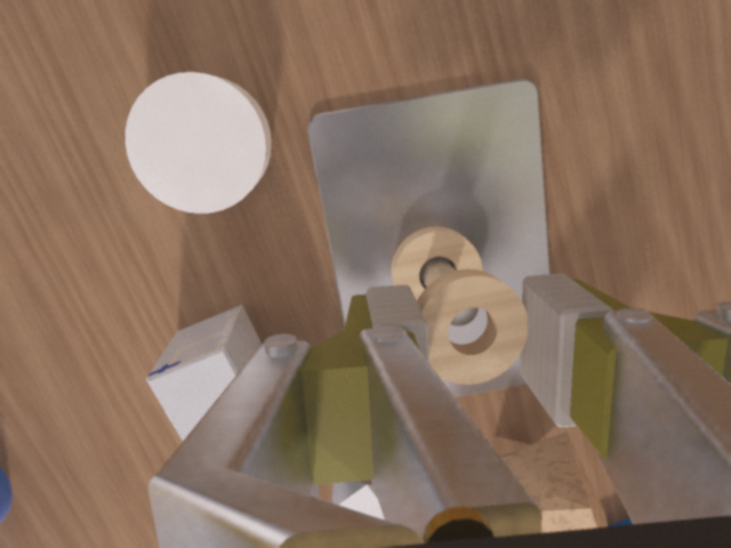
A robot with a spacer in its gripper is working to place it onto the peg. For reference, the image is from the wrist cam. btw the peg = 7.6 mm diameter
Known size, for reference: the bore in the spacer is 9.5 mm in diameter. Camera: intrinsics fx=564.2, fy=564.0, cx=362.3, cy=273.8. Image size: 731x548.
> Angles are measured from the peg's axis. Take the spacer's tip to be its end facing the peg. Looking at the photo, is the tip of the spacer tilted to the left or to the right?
To the left.

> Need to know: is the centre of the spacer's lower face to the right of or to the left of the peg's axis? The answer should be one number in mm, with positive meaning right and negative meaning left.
0

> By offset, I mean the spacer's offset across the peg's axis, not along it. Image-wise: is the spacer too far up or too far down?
Too far down

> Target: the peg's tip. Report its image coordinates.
(460, 308)

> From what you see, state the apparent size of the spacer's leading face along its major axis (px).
109

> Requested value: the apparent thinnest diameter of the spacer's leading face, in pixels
99

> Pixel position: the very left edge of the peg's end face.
(441, 308)

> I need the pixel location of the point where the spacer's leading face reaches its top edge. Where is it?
(466, 268)

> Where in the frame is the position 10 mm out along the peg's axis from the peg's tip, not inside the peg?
(472, 327)

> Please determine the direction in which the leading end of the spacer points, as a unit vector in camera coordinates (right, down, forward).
[-0.11, -0.24, 0.96]

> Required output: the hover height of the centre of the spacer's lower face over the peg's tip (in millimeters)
3

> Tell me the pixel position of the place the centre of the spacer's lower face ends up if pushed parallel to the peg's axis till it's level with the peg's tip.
(460, 316)

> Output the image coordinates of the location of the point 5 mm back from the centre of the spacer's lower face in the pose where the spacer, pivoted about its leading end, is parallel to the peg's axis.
(470, 331)
